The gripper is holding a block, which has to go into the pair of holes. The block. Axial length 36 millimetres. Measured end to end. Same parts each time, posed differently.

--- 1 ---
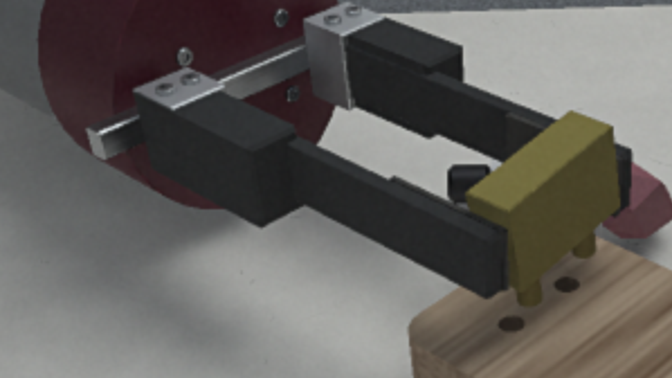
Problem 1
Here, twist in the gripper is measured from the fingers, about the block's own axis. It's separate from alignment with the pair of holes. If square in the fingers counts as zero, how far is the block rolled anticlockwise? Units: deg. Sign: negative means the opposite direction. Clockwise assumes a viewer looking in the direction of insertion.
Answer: 0

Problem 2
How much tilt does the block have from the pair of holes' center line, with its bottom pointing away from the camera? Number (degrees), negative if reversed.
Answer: 6

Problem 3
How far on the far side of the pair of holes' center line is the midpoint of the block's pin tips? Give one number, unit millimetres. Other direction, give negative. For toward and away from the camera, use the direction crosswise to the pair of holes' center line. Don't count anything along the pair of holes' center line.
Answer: 3.3

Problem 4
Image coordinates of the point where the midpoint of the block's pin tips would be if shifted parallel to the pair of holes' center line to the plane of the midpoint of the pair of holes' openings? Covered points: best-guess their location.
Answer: [558, 295]

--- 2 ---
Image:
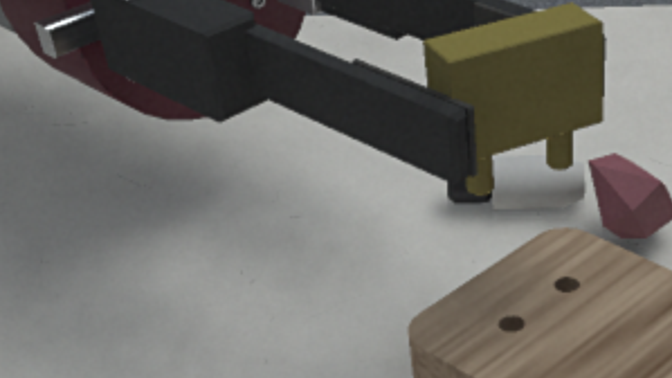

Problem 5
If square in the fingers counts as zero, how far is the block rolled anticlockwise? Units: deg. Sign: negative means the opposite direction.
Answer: -20

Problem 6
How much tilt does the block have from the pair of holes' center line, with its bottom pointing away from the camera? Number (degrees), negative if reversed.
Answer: -1

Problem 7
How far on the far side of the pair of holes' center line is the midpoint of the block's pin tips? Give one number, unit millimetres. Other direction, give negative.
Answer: 3.9

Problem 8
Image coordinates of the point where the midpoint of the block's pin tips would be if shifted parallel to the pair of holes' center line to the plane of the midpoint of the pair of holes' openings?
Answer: [524, 295]

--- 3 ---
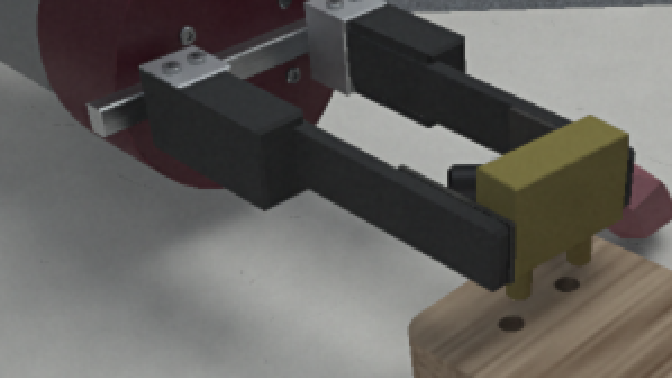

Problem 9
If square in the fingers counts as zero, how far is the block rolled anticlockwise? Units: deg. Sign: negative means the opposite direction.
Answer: -4

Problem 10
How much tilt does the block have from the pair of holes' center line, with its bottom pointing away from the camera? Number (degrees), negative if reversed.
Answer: 1

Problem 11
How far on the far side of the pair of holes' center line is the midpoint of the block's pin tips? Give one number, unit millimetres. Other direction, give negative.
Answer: 2.9

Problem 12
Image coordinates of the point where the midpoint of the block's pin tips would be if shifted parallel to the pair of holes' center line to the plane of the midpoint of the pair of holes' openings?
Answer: [549, 296]

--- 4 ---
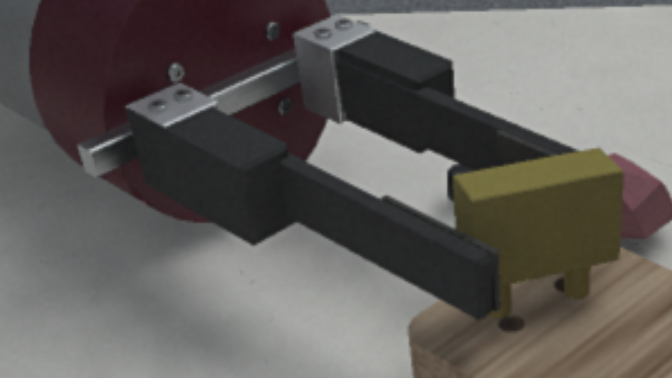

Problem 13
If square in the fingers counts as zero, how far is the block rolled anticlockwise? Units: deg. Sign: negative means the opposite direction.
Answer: -26

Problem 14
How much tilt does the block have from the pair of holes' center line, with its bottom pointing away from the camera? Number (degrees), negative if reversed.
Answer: -3

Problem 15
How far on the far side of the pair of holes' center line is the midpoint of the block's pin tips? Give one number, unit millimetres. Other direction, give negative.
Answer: -2.6

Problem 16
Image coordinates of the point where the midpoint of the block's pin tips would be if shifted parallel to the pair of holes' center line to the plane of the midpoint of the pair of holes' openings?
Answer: [538, 310]
